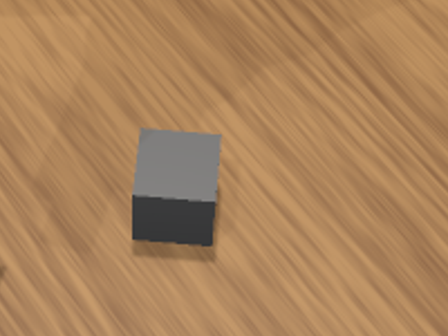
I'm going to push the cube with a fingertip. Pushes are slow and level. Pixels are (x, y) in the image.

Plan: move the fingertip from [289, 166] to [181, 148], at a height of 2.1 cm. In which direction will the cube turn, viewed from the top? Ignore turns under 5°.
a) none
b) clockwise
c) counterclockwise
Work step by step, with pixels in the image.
In the image, it goes mostly left.
The center of mass is at [176, 187]. Projected to the push's height, it's at [176, 182].
The push's line passes above the center of mass.
Pushing left, above the center of mass, turns it counterclockwise.
Answer: c
